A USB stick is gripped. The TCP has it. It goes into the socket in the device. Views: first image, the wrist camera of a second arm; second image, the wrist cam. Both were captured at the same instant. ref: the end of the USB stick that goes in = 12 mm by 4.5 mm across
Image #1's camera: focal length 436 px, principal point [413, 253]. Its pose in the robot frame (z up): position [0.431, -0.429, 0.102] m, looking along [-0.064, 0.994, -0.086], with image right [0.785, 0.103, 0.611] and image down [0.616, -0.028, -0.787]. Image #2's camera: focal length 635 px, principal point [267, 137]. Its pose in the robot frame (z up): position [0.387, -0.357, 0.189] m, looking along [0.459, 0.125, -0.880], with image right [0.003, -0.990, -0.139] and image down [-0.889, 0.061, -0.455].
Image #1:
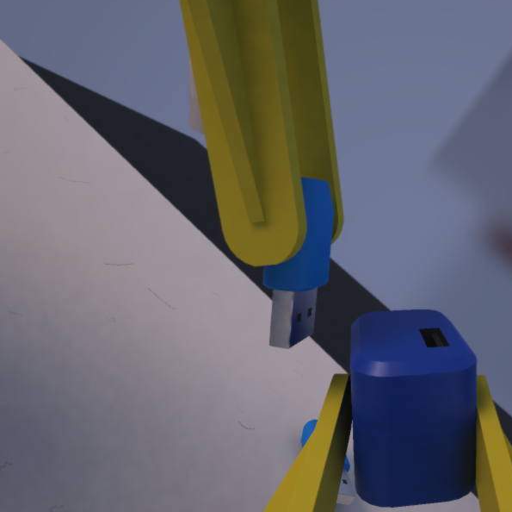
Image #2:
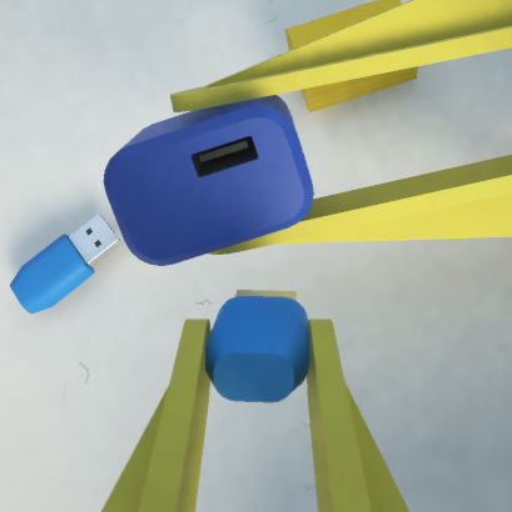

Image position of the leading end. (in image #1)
[292, 339]

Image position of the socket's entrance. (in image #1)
[433, 337]

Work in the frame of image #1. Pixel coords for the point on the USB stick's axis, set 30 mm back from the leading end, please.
[303, 198]

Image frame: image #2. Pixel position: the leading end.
[266, 301]

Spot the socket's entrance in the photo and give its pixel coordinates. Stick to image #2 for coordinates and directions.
[224, 156]

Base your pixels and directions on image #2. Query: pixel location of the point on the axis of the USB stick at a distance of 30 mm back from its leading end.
[255, 365]

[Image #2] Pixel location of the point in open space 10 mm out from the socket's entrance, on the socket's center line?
[221, 168]

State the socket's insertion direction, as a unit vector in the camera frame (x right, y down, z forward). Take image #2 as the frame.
[0.00, -0.18, 0.98]

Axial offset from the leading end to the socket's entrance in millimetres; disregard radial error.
1 mm

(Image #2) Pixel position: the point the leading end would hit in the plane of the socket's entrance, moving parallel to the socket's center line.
[266, 299]

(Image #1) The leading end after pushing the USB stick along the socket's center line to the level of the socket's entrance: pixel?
[292, 342]

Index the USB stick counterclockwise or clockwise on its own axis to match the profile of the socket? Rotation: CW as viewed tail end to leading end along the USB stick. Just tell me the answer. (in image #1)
Counterclockwise

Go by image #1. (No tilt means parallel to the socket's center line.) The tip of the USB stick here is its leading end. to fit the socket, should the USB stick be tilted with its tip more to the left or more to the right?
right

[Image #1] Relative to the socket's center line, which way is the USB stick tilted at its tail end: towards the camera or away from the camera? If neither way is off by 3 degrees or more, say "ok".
ok

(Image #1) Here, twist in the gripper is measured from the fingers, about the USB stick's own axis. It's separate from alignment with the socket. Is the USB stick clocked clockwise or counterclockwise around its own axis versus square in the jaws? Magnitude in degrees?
0 degrees

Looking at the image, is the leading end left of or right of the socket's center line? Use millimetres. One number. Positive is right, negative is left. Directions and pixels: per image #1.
-30

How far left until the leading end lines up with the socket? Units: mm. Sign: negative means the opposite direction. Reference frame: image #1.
-30

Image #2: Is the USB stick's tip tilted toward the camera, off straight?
No.
